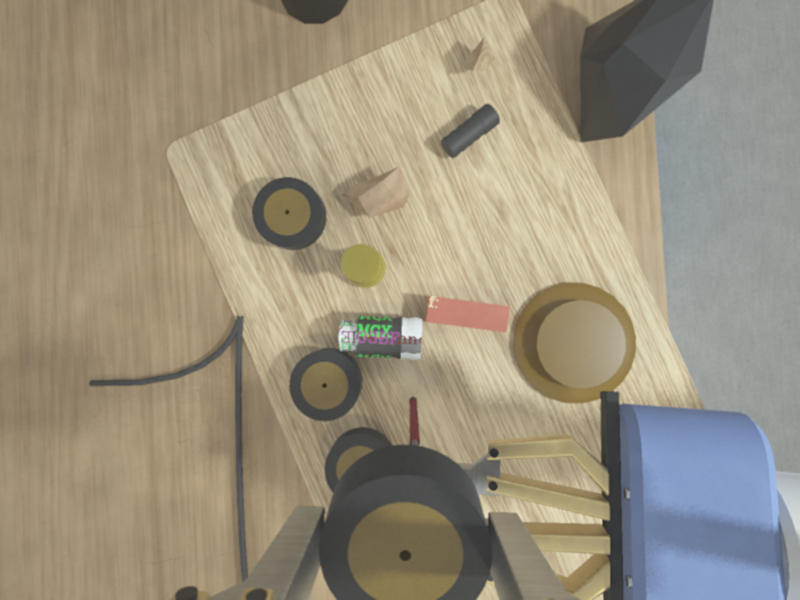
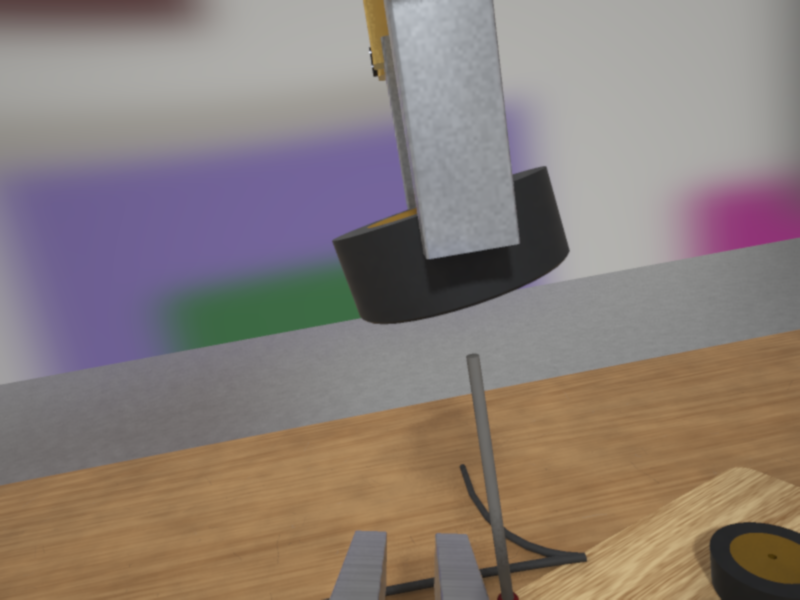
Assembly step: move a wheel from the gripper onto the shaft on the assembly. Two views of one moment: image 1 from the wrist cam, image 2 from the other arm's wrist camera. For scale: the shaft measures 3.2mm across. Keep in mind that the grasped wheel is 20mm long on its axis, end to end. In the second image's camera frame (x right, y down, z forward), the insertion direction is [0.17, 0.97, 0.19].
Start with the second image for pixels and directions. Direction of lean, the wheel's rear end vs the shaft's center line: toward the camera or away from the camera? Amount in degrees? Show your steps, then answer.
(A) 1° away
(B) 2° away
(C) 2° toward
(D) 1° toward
If it were straight, the wheel would be seen about 80° from end-on
It's seen about 78° from end-on
Its rear end leans 80 - 78 = 2° toward the camera, so its leading end points away from the camera
Answer: C
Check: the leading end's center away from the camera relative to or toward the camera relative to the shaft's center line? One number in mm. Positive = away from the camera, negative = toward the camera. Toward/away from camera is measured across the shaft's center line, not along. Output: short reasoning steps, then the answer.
The second image: leading end at [461, 282], shaft at [472, 355]
The first image: leading end at [405, 514], shaft at [416, 495]
Let g be the gap along the axis, d the offset away from the second image's camera, and s the offset to the right in the second image
s ≈ -0.1 mm
In the second image it looks 18.1 mm out along the axis: 0.95 g + 0.32 d = 18.1
In the first image it looks -4.2 mm across the axis (right is positive): -0.99 d + 0.17 s = -4.2
Solving: g = 17.6 mm, d = 4.2 mm
Answer: 4.2
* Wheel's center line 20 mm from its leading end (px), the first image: [405, 555]
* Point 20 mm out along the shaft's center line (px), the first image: [417, 519]
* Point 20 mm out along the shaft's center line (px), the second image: [461, 275]
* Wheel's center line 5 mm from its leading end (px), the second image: [455, 263]
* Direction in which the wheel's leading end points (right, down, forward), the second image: [0.33, 0.92, 0.20]
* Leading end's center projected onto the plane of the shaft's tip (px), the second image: [471, 350]
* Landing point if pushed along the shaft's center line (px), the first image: [405, 493]
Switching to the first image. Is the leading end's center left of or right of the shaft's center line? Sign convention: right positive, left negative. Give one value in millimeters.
-4.2
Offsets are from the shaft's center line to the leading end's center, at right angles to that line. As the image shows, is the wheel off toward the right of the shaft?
No
